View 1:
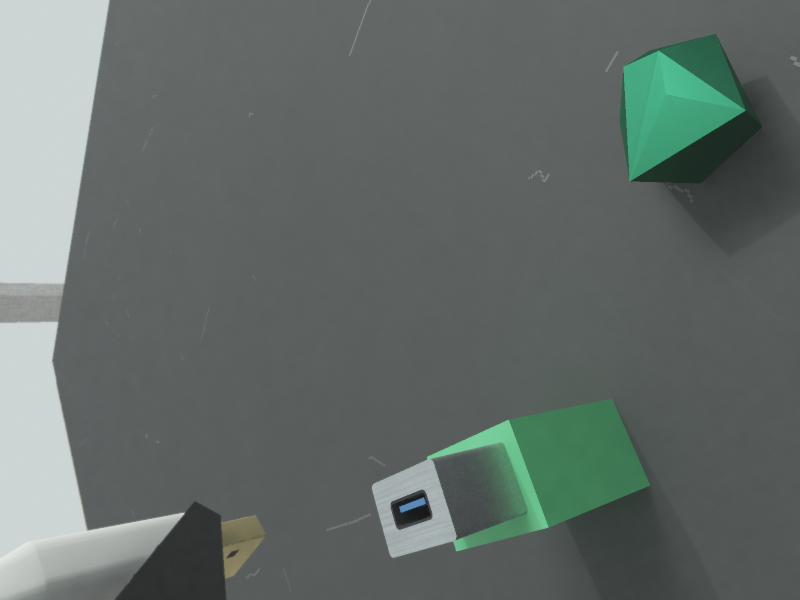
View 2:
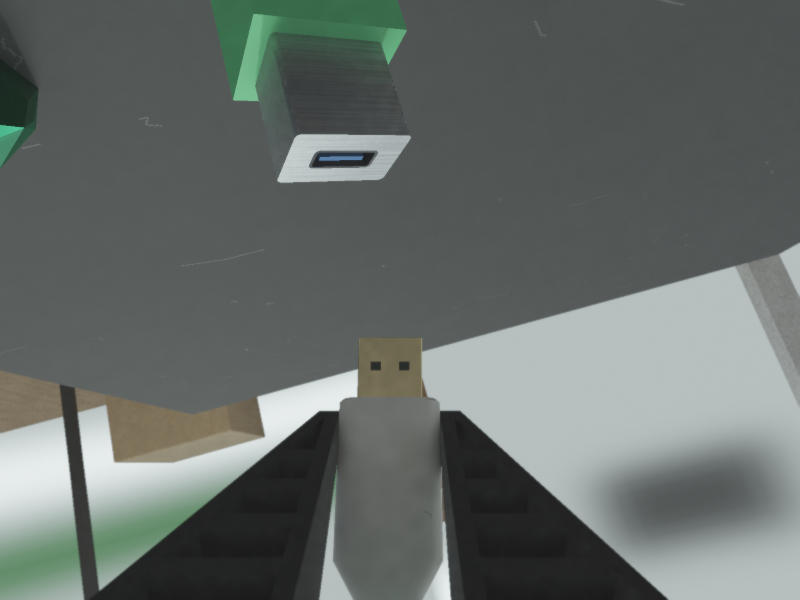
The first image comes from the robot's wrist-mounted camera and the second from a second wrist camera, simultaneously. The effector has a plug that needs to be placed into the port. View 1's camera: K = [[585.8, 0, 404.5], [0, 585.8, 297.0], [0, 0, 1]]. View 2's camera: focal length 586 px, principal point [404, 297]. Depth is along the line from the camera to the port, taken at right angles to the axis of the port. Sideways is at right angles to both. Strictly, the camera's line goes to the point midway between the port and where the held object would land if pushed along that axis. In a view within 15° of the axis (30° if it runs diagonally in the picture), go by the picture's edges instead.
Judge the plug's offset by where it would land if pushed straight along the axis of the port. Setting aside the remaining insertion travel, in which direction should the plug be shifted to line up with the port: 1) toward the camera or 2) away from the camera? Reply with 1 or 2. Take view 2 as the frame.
1
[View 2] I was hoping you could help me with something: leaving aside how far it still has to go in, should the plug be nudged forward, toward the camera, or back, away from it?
forward
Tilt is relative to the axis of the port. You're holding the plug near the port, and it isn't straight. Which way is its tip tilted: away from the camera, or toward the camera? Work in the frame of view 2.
away
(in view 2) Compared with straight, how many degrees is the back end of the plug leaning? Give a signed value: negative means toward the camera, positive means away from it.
-8°
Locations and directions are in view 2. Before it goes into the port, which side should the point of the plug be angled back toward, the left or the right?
It should be angled back toward the left.
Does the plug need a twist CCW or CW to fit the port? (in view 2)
It needs a 24° twist CW.
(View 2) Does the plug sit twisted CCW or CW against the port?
It sits twisted 24° CCW.
